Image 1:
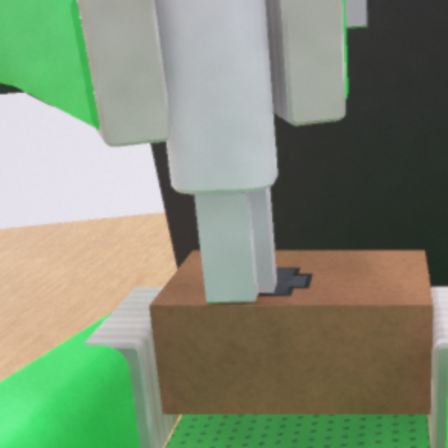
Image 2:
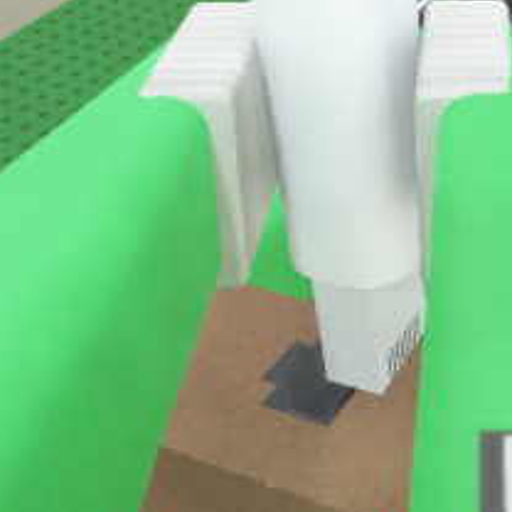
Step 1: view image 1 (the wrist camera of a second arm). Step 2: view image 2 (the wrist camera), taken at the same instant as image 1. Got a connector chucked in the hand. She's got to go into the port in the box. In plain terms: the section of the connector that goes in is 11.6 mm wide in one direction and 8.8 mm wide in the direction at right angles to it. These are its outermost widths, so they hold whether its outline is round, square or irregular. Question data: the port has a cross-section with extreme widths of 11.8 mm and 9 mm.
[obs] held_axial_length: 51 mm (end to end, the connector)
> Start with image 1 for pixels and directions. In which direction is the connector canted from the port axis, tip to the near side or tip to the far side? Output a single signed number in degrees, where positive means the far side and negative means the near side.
-1
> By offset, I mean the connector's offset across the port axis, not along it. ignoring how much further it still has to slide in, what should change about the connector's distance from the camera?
make it farther
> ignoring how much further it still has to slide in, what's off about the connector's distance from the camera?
it's too close
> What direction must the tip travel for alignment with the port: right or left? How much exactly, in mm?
Right, 4.5 mm
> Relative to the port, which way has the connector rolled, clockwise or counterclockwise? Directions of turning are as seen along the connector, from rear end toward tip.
Counterclockwise
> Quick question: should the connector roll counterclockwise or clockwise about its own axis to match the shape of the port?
Clockwise
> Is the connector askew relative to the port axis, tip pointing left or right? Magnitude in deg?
Right, 1 deg
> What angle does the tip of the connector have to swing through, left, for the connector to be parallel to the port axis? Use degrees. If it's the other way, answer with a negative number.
1
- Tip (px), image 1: (236, 289)
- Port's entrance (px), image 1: (267, 281)
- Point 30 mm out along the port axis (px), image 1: (254, 66)
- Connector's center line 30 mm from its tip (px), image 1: (215, 66)
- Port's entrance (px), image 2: (327, 375)
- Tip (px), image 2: (378, 353)
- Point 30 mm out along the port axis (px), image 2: (291, 140)
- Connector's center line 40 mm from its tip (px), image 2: (339, 35)
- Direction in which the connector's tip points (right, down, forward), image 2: [0.06, 0.87, 0.48]
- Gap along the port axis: 0.3 mm
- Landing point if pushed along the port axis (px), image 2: (379, 356)
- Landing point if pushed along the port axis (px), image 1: (236, 292)
